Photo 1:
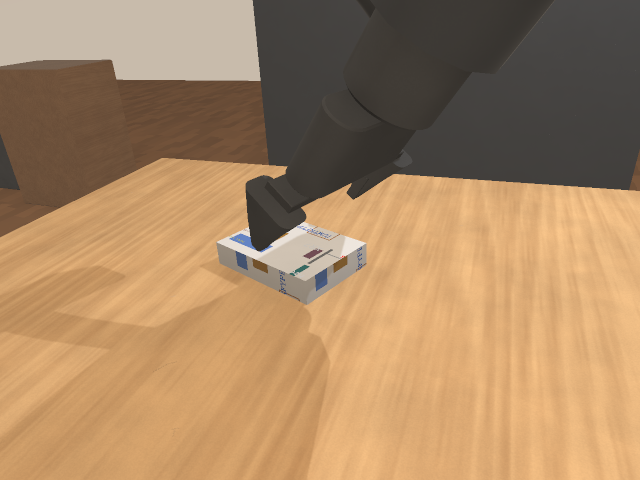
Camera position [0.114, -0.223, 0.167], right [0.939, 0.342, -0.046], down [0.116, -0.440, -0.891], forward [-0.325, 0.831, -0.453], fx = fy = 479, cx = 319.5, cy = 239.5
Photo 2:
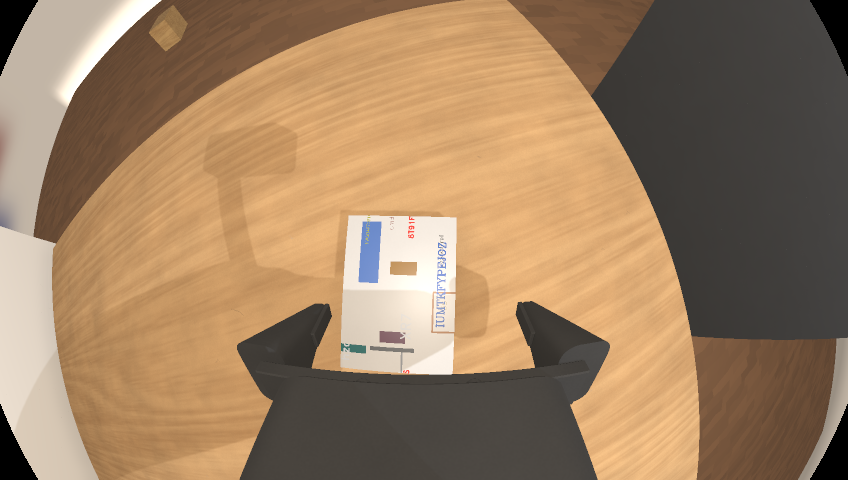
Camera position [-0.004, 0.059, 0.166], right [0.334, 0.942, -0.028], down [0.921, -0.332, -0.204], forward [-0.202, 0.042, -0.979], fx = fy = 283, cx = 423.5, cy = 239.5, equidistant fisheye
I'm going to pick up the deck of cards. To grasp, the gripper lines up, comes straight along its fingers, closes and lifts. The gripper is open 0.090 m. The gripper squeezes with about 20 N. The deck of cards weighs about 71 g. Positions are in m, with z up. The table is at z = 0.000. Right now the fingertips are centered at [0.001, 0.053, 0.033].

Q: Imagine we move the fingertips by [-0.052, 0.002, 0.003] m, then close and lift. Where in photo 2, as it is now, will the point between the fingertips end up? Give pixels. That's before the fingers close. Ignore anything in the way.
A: [391, 208]

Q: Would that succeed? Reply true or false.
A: false

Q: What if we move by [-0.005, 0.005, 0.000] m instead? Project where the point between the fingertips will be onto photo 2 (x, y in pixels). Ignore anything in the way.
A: [428, 297]

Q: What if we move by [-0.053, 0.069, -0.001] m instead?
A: [511, 168]
